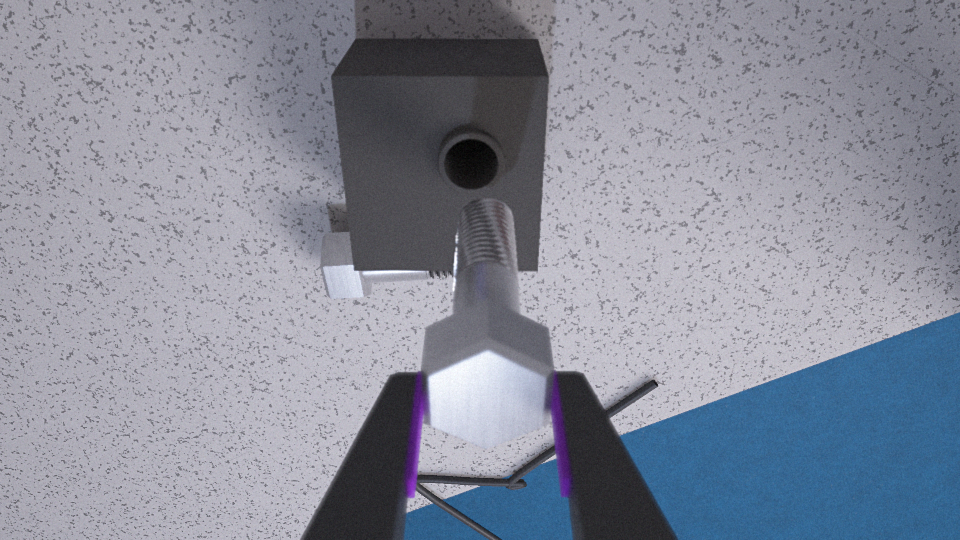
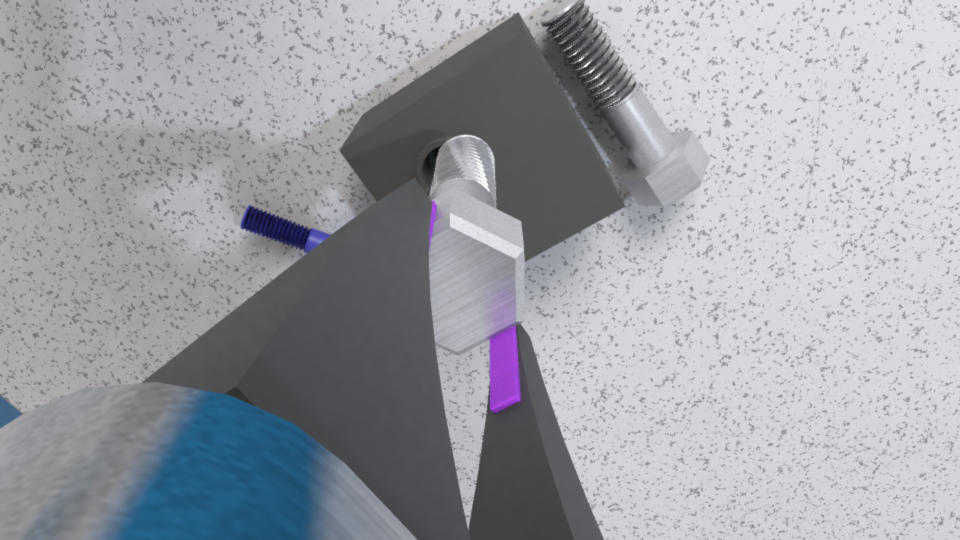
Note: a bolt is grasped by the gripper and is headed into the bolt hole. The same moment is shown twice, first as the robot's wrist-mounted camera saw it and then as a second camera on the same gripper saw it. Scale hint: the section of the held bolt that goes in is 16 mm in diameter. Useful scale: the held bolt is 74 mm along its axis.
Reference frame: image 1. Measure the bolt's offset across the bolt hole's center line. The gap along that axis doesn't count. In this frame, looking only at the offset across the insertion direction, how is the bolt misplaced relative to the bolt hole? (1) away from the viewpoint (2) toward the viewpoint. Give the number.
1
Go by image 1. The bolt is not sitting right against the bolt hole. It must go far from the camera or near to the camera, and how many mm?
Near to the camera, by 9.3 mm.
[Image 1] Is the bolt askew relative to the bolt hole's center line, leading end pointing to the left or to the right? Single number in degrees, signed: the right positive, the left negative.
0
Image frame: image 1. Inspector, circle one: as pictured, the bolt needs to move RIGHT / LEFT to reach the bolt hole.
Left
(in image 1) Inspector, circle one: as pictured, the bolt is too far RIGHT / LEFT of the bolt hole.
Right
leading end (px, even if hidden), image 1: [485, 220]
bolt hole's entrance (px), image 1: [471, 164]
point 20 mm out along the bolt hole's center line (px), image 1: [470, 193]
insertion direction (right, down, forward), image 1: [0.00, -0.54, 0.84]
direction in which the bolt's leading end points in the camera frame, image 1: [0.00, -0.54, 0.84]
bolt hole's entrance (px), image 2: [449, 171]
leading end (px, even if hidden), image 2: [466, 161]
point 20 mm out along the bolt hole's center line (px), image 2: [445, 194]
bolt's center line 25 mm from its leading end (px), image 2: [463, 194]
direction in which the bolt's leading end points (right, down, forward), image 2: [0.01, -0.45, 0.89]
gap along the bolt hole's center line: 18.0 mm
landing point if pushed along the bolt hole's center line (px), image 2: [467, 143]
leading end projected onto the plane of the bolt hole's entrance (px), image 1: [485, 193]
